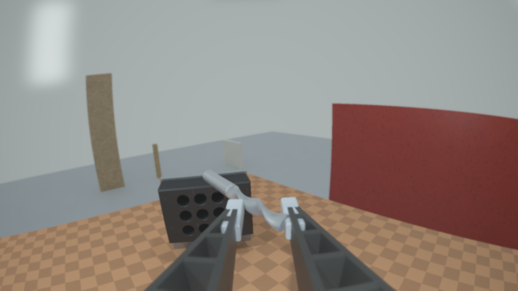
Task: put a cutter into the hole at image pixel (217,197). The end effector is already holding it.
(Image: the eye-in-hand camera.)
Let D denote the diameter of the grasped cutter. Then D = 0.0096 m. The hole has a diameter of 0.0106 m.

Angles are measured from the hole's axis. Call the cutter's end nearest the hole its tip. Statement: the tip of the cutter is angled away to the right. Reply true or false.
false

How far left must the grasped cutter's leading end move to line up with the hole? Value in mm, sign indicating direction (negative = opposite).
-5

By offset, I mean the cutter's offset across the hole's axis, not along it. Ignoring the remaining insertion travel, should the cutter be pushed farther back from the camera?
Yes.

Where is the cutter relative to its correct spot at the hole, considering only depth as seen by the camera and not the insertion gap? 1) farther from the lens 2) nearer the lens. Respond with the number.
2
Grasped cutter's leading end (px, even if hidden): (208, 175)
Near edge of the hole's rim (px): (216, 191)
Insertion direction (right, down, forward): [-0.25, -0.19, 0.95]
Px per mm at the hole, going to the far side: 1.1
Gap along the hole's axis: 8 mm
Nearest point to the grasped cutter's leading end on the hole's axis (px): (218, 201)
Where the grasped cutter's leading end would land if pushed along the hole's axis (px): (207, 172)
